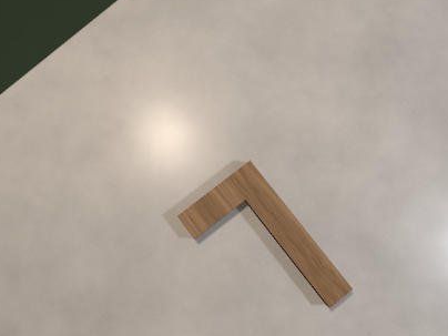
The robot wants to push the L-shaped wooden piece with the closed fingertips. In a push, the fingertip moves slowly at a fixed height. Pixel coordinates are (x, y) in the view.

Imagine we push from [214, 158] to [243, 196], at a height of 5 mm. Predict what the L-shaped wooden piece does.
It slides along with almost no turn.
